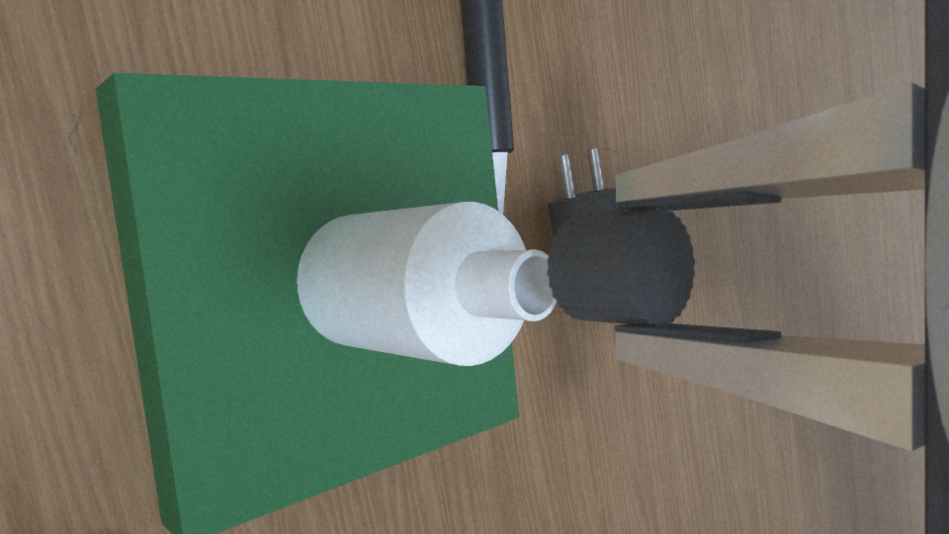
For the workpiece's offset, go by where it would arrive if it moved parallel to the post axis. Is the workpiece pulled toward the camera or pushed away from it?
pushed
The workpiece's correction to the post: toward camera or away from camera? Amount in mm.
Toward camera, 1.8 mm.
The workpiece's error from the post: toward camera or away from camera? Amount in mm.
Away from camera, 1.8 mm.
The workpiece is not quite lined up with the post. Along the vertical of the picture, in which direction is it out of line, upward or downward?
Upward
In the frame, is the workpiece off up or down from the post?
up
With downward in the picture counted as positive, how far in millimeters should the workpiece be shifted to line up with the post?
+4.2 mm
